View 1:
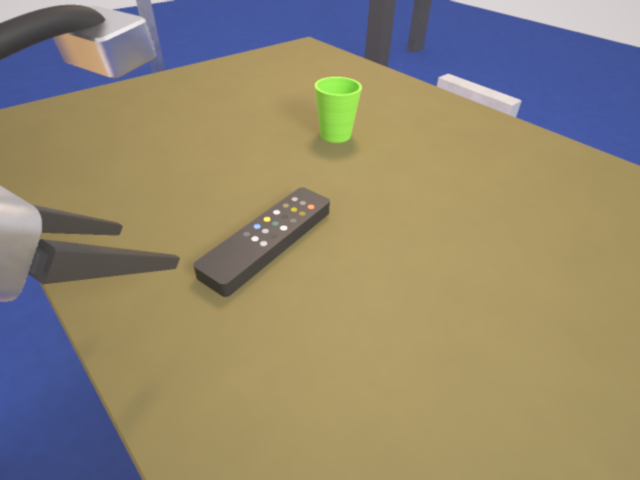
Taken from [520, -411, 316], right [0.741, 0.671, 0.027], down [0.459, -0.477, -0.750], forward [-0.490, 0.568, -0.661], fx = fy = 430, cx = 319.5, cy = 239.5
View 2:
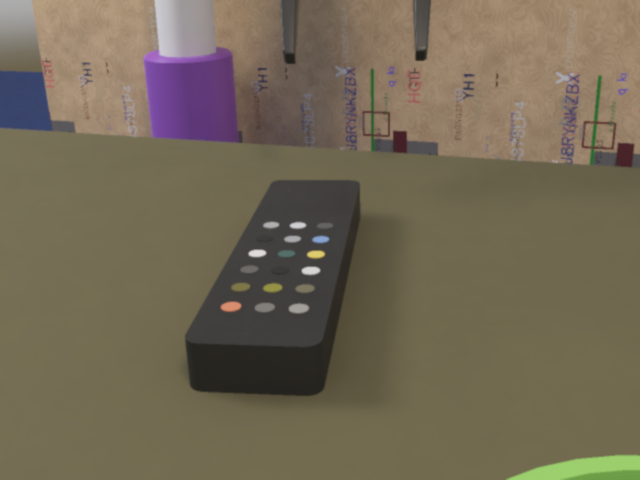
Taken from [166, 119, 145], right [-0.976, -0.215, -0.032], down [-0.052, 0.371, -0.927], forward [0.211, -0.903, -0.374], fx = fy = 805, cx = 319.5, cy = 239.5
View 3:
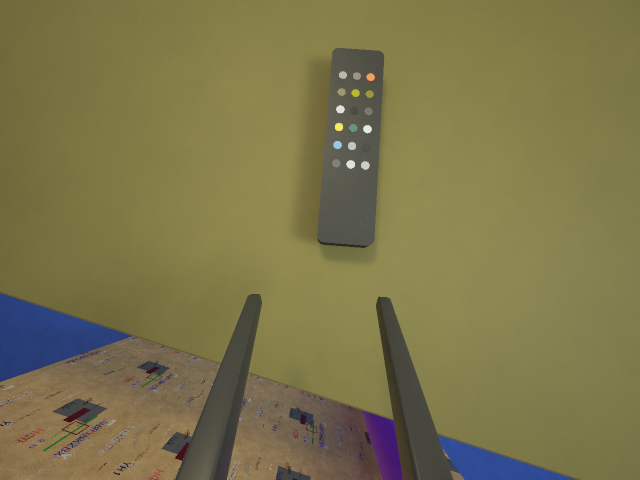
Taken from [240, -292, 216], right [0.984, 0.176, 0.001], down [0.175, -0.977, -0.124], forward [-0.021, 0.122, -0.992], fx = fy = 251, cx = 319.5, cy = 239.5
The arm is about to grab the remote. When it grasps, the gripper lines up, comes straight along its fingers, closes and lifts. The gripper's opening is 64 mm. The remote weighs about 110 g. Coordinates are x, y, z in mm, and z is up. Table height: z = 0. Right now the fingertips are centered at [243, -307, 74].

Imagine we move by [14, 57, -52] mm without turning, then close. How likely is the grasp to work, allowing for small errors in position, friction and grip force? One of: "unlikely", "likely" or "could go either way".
could go either way

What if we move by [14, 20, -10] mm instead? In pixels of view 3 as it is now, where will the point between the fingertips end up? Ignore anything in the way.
[347, 268]

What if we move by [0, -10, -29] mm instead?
[316, 309]
